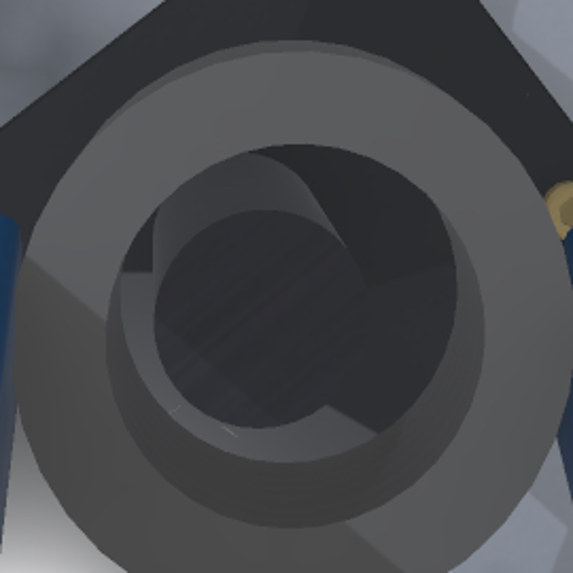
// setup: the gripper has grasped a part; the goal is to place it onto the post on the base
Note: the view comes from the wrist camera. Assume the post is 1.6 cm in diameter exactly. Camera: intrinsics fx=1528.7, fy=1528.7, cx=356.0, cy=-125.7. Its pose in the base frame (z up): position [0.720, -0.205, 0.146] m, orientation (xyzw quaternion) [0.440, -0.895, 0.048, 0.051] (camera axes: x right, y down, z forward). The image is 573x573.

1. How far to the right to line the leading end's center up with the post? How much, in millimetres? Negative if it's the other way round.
0
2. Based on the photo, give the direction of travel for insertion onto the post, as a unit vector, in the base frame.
[0.00, 0.00, -1.00]
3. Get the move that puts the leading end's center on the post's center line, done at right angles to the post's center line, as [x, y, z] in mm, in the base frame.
[-4.4, 4.0, 0.0]
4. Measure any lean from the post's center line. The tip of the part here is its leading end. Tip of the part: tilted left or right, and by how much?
Right by 3°
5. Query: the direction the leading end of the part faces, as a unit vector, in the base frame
[-0.04, -0.04, -1.00]
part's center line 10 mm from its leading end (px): (296, 331)
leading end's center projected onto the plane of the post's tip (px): (268, 237)
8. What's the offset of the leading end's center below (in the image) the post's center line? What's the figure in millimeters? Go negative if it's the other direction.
-6
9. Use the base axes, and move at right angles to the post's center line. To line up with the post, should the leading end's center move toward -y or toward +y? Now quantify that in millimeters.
4 mm +y
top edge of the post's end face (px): (263, 209)
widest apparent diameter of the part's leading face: 509 px
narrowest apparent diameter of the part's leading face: 495 px
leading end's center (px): (290, 291)
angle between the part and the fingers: 35°
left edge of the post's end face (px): (153, 322)
